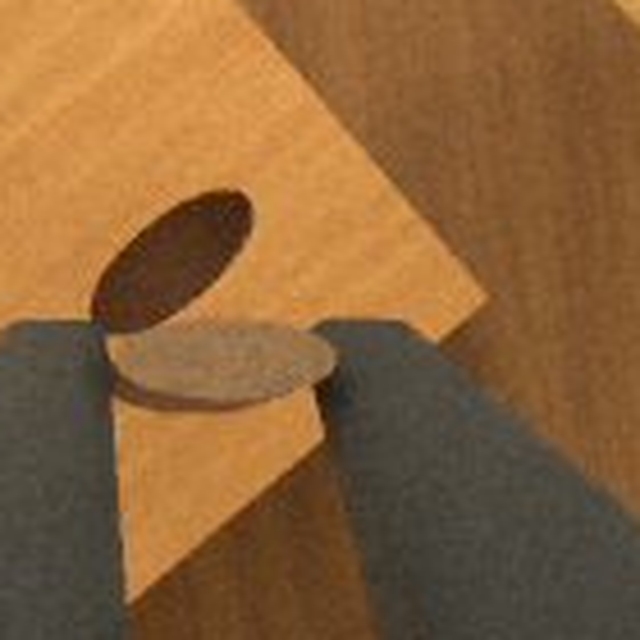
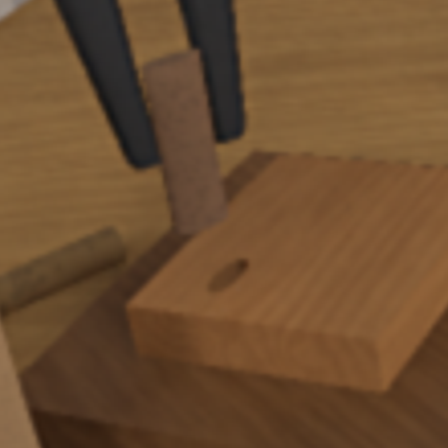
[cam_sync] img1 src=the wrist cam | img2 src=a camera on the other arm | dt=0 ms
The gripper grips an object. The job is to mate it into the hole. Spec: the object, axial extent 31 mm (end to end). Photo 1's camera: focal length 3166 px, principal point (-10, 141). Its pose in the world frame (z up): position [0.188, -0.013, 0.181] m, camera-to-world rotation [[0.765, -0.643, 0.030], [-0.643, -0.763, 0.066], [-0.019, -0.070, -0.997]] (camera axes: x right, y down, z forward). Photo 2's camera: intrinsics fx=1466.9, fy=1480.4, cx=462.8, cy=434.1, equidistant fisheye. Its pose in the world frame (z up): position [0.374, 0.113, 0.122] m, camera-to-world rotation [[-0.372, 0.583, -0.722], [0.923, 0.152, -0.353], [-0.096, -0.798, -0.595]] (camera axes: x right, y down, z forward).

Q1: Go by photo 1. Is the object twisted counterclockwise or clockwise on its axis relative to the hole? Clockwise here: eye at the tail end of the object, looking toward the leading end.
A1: clockwise
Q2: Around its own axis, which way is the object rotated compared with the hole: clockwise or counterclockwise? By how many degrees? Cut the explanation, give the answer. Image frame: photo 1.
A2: clockwise, 40.0°
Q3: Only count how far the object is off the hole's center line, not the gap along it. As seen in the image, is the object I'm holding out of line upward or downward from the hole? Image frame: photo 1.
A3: downward
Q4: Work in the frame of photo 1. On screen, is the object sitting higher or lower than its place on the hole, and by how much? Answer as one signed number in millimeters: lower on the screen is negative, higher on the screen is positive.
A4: -6.6 mm
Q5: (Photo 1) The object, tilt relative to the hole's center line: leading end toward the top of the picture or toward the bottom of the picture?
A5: down
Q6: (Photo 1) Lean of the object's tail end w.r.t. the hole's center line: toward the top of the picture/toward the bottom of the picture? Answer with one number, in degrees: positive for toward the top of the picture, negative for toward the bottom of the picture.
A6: 2.2
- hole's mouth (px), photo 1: (172, 262)
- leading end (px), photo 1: (194, 380)
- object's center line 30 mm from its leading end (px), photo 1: (224, 359)
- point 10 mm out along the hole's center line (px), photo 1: (179, 256)
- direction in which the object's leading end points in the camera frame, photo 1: [0.02, 0.11, 0.99]
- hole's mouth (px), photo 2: (227, 275)
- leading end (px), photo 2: (201, 224)
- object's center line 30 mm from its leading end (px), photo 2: (170, 62)
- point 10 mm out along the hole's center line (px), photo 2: (216, 223)
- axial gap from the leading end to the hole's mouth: 7.2 mm
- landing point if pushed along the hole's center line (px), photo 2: (209, 261)
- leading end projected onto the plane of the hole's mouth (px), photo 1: (188, 380)
